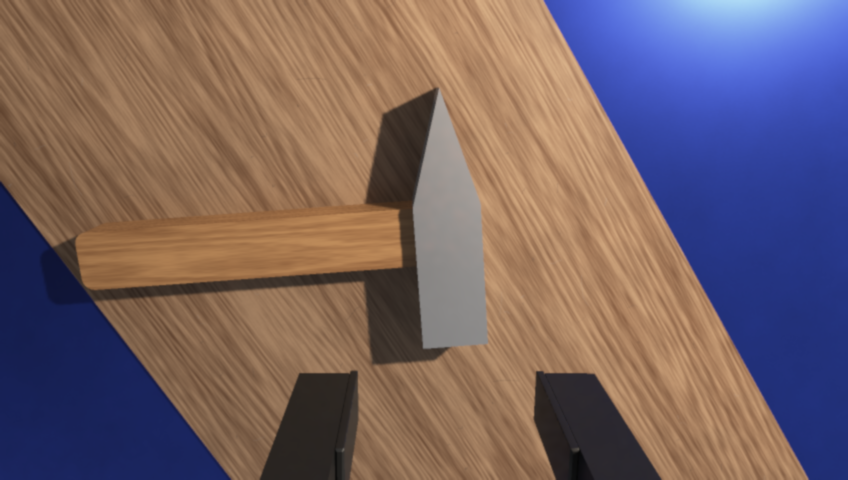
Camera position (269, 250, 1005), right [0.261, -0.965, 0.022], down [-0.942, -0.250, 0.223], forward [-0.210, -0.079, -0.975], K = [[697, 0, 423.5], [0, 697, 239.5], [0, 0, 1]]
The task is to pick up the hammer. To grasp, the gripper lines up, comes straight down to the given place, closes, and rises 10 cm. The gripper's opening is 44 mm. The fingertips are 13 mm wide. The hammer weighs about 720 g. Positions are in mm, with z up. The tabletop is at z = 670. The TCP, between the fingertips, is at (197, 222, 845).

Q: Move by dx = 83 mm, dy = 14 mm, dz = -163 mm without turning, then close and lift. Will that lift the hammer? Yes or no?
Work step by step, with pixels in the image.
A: Open fingertips: (398, 63) and (495, 65)
Their height above the table: 11 mm
Way in: clear.
Between the pads: nothing. They close 3 mm to the side of it.
Answer: No

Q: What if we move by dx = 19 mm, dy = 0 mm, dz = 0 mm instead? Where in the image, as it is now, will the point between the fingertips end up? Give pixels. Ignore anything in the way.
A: (467, 326)

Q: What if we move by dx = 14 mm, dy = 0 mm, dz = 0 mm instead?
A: (462, 343)

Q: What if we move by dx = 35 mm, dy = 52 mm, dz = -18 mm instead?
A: (285, 197)

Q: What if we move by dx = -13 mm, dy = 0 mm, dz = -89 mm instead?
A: (424, 322)
